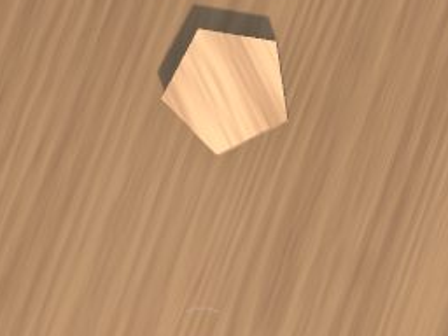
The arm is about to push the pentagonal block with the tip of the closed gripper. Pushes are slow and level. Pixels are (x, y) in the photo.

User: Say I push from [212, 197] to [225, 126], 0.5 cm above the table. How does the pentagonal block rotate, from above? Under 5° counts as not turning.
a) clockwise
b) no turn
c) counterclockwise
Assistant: b
